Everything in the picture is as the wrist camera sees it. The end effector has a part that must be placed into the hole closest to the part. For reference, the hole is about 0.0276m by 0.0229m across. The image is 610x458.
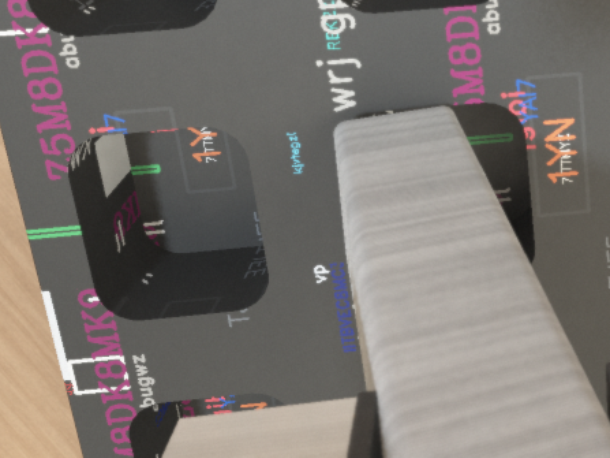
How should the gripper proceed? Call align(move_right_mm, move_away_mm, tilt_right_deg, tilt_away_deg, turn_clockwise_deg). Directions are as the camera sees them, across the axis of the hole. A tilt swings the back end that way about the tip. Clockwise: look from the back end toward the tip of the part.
align(6.4, 3.3, -14, 5, -2)
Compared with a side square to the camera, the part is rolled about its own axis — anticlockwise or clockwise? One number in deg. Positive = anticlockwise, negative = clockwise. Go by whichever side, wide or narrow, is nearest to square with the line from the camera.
-10
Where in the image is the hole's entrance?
[446, 200]
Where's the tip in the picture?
[400, 182]
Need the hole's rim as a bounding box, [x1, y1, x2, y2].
[347, 99, 538, 297]
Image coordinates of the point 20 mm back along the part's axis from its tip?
[423, 262]
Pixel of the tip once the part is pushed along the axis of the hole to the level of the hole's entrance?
[403, 171]
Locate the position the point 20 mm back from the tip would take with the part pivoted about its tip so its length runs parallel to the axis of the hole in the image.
[376, 272]
